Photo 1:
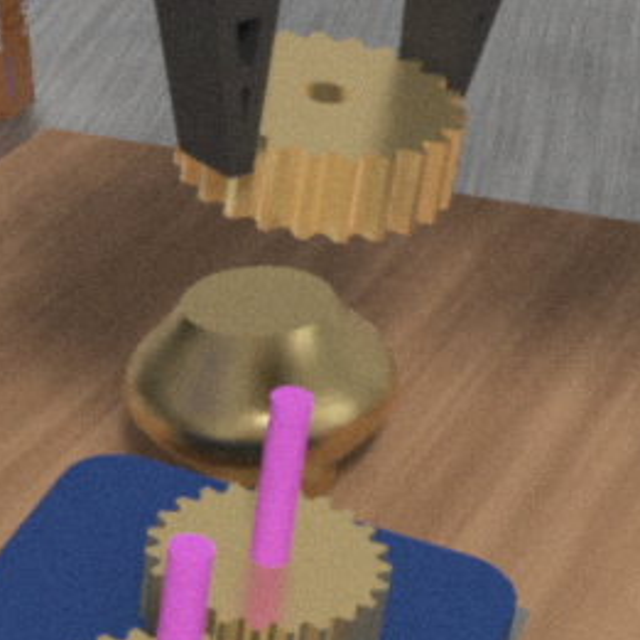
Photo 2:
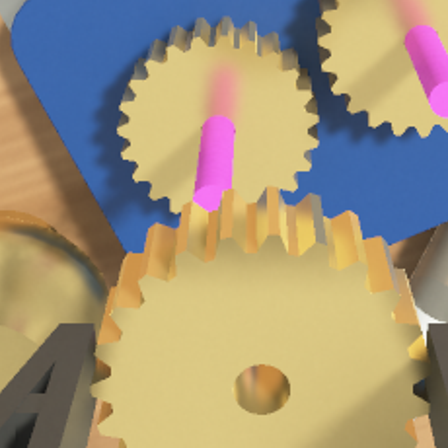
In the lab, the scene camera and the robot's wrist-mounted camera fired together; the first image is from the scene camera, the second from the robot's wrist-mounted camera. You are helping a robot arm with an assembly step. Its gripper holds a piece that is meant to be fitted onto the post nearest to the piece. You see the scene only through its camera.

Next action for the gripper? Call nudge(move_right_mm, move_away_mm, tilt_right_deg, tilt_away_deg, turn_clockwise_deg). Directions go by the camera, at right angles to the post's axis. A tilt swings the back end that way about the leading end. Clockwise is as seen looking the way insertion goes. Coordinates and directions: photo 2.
nudge(-8.3, 5.4, 0, 1, 0)

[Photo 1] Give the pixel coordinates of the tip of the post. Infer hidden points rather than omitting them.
[292, 397]

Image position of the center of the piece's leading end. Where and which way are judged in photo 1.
[313, 171]

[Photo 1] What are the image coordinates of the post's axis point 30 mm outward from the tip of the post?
[316, 233]

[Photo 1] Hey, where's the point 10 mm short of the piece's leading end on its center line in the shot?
[323, 110]

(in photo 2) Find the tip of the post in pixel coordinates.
[211, 202]

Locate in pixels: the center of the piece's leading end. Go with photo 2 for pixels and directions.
[260, 329]

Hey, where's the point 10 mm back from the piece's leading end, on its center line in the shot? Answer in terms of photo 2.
[261, 375]

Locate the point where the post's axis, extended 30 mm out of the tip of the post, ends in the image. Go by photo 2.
[202, 297]

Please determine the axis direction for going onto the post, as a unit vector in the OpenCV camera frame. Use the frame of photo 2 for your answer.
[0.00, -0.27, 0.96]

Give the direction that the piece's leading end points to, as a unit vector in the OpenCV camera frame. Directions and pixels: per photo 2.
[-0.01, -0.25, 0.97]

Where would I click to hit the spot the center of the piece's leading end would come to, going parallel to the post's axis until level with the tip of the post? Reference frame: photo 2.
[260, 176]

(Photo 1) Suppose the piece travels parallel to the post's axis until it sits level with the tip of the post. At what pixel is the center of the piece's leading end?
[276, 429]

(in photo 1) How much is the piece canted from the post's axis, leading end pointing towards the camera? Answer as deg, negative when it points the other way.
-1
